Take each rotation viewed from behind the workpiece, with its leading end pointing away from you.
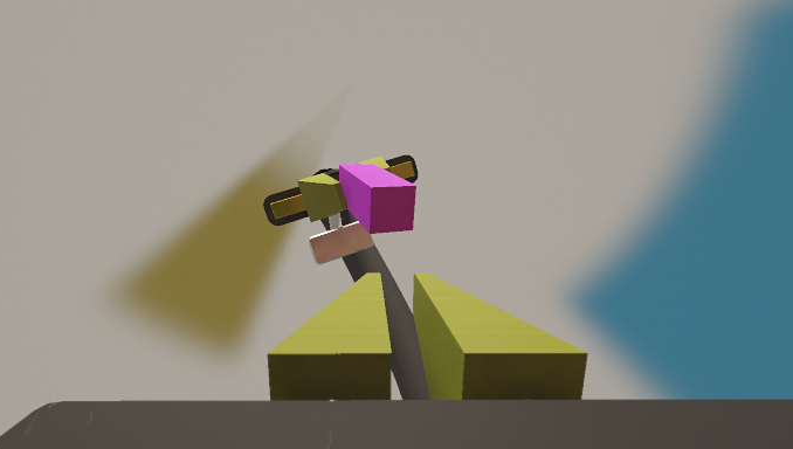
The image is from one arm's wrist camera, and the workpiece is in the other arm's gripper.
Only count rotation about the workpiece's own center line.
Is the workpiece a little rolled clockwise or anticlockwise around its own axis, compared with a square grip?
anticlockwise
